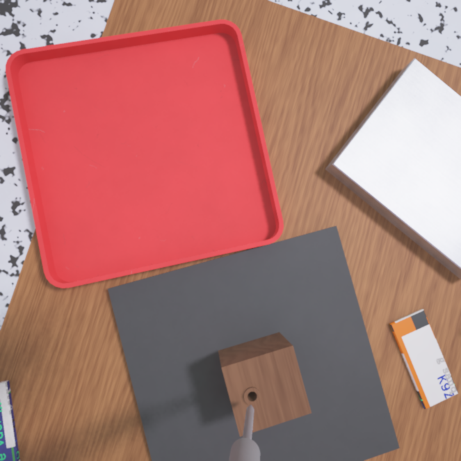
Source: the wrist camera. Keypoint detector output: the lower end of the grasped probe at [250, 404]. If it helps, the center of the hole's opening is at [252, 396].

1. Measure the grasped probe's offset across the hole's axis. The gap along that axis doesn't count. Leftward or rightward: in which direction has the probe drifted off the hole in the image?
Leftward

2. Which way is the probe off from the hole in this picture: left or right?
left

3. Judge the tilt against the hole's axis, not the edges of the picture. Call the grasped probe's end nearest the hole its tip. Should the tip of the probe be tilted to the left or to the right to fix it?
The tip should be tilted to the left.
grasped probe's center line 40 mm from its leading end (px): [245, 455]
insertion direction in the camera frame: [-0.09, 0.06, 0.99]
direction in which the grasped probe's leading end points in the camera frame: [0.11, 0.06, 0.99]
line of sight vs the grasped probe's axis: 23°
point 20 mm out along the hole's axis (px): [259, 415]
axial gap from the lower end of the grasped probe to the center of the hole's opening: 6.8 mm
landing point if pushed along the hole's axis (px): [248, 398]
